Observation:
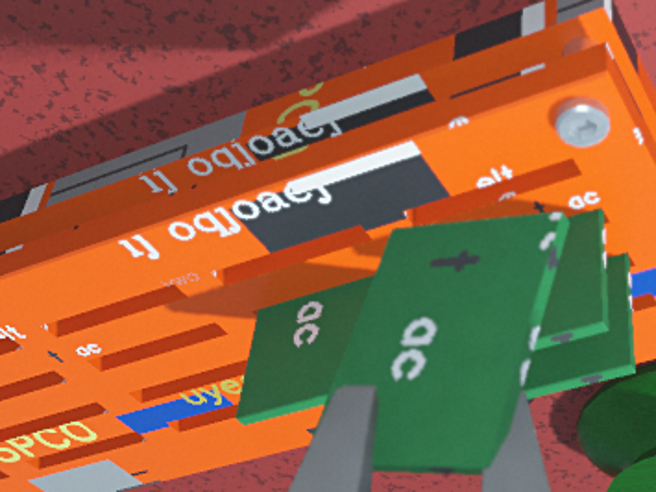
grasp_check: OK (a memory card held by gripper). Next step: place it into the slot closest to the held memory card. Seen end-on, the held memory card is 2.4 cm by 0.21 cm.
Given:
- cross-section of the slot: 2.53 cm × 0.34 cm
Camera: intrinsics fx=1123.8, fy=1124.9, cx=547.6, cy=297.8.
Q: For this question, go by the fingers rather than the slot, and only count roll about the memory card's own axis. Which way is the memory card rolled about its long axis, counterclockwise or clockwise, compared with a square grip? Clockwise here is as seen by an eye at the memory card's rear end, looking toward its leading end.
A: counterclockwise
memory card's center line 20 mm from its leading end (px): (428, 369)
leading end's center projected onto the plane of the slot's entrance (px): (482, 136)

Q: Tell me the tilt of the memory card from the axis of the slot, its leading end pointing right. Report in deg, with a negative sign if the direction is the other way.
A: +13

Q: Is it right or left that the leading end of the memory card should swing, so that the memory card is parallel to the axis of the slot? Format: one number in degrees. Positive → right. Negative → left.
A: -13
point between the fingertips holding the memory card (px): (432, 394)
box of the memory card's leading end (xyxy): [392, 209, 570, 237]

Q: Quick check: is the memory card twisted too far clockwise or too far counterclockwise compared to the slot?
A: counterclockwise

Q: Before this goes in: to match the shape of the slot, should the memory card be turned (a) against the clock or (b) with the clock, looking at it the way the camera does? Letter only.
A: b

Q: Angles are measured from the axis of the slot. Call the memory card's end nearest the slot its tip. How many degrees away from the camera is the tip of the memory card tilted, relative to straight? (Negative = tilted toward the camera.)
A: -9°

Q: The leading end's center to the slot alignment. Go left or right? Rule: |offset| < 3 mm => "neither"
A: neither

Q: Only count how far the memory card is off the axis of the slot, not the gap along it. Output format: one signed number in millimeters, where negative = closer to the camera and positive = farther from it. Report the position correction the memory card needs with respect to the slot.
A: 10.2

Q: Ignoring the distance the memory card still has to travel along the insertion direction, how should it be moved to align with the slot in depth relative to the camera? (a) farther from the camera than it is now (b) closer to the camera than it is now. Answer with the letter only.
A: a
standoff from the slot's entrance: 1.51 cm
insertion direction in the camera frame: [0.00, -0.78, 0.63]
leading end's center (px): (478, 224)
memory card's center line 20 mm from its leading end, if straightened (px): (470, 360)
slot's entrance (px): (491, 193)
